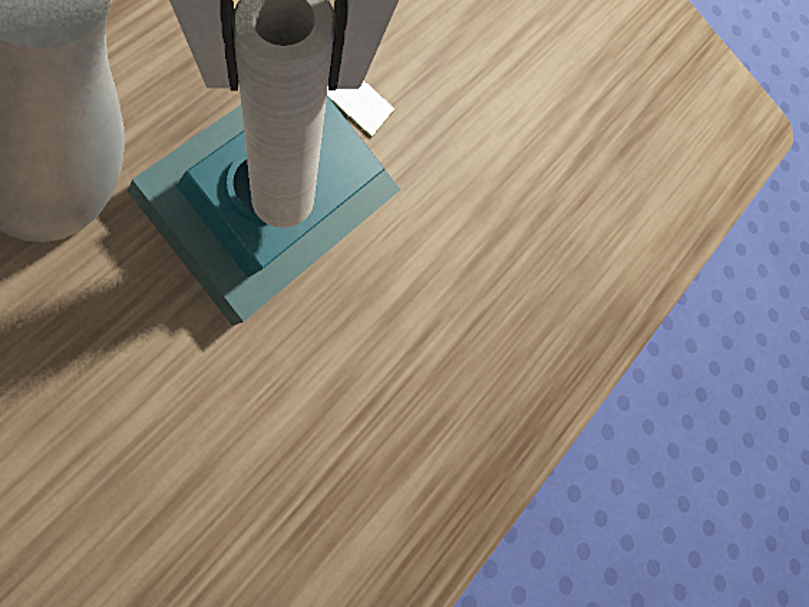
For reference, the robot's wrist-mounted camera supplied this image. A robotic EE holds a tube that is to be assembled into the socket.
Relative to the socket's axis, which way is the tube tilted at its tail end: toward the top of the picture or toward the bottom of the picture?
up

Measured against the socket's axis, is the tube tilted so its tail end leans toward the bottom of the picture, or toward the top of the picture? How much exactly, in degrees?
up, 6°

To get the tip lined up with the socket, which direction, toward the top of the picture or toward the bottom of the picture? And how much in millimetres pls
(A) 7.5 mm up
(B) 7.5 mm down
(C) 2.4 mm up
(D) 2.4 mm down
A
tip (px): (282, 198)
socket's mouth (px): (262, 184)
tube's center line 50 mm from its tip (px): (283, 129)
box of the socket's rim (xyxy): [233, 155, 291, 213]
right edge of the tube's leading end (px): (314, 197)
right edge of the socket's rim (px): (291, 187)
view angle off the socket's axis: 23°
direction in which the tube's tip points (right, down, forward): [0.01, 0.34, 0.94]
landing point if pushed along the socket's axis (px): (273, 206)
